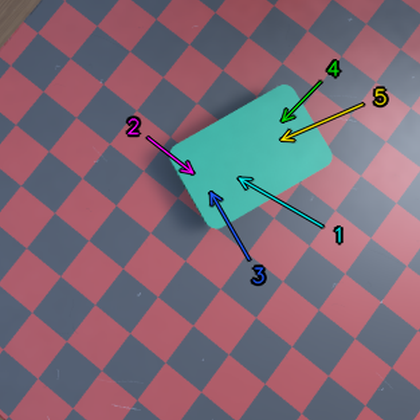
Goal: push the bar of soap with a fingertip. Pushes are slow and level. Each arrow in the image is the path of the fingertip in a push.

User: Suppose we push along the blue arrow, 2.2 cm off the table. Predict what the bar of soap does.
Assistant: It slides, and turns clockwise by about 30° (seen from above).
